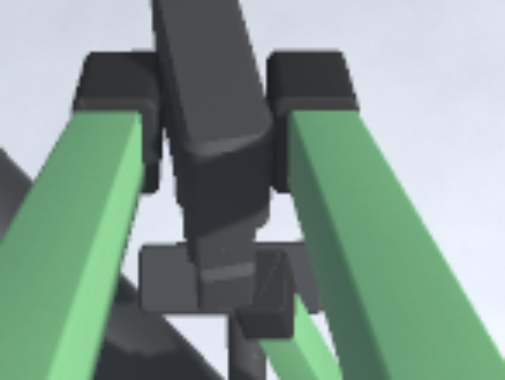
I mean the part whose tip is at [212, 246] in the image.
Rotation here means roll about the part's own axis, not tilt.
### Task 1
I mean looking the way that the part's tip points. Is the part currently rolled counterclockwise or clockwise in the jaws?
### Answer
Counterclockwise

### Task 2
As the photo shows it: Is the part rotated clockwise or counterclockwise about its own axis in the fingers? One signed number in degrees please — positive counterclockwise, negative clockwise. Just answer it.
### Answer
10

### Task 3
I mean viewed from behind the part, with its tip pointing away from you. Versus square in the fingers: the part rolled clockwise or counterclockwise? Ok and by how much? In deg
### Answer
Counterclockwise, 10 degrees

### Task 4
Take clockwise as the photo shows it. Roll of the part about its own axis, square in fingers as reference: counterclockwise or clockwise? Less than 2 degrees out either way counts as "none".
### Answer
Counterclockwise
